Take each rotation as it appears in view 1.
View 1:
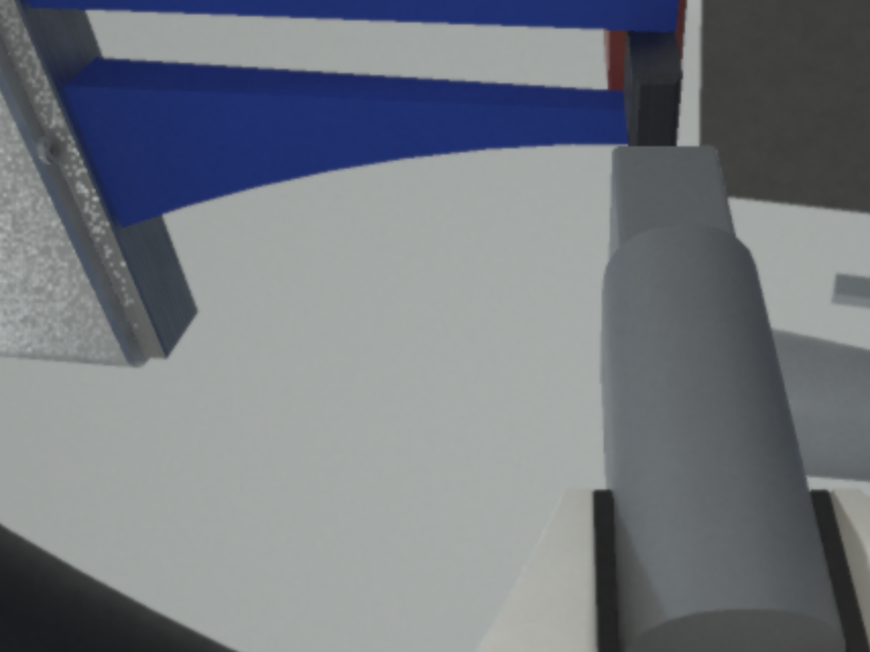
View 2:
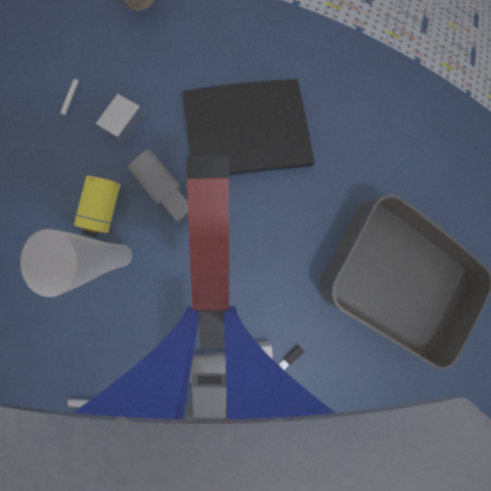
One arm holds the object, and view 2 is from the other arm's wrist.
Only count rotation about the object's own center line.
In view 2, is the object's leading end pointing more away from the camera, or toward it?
Toward
